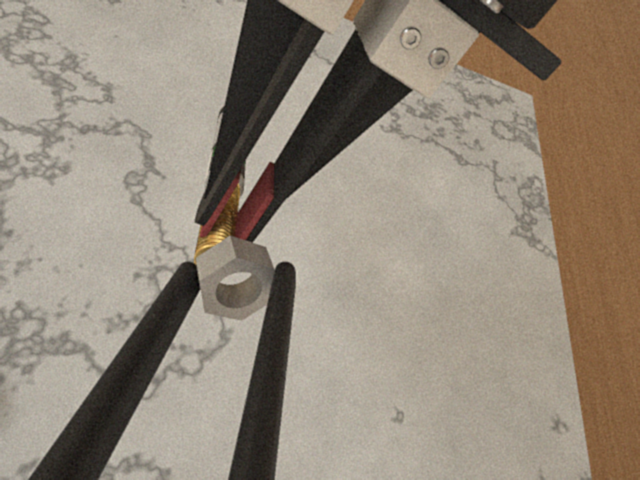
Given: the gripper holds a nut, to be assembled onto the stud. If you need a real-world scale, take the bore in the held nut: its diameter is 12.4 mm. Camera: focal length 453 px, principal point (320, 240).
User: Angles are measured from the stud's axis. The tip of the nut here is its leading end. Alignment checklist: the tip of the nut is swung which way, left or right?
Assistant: left
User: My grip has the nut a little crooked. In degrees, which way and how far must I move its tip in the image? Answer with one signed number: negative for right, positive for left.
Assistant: -12°
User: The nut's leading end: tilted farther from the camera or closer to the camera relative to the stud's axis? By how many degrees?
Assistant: farther, 3°
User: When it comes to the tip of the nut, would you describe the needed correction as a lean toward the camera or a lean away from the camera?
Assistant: Toward
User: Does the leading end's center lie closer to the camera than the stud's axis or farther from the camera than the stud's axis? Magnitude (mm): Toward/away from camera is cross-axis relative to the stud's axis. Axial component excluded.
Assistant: closer, 3 mm
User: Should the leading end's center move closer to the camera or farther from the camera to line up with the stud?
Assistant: farther
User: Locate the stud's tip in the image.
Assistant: (213, 261)
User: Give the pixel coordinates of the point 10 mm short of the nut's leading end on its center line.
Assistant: (239, 290)
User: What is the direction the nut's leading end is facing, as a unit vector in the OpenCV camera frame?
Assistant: [-0.31, -0.56, 0.77]
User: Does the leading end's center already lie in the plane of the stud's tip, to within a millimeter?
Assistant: no
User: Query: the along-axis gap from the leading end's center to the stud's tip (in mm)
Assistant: 6 mm
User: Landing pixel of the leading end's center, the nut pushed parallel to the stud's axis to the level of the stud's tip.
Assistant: (234, 254)
